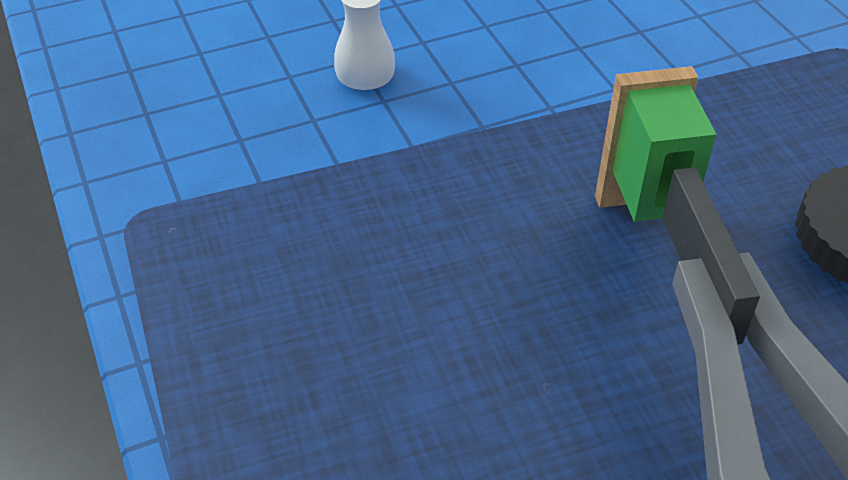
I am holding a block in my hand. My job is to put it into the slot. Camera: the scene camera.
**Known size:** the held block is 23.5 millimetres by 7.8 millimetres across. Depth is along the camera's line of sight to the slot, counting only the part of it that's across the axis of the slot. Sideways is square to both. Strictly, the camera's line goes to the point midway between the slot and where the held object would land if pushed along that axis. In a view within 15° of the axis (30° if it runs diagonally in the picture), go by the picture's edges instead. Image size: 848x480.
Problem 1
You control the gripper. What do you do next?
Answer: It's lined up and straight, so guide it straight in.
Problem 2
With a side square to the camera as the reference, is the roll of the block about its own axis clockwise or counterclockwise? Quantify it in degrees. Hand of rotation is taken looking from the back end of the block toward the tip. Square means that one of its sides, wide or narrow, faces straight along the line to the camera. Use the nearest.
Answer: Clockwise, 27°
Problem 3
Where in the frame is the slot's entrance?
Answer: (673, 179)
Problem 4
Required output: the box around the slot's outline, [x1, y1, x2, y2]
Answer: [653, 149, 695, 208]
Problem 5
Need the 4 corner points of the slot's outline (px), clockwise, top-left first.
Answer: (665, 153), (695, 149), (681, 204), (653, 208)
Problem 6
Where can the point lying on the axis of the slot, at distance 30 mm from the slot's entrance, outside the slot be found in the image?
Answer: (704, 243)
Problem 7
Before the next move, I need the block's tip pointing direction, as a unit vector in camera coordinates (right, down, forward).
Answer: [-0.16, -0.72, 0.67]
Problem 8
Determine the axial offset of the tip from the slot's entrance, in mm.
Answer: 5.9 mm
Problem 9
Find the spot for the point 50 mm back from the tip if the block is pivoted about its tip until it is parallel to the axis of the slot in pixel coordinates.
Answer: (731, 306)
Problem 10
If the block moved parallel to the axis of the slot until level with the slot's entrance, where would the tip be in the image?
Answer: (673, 181)
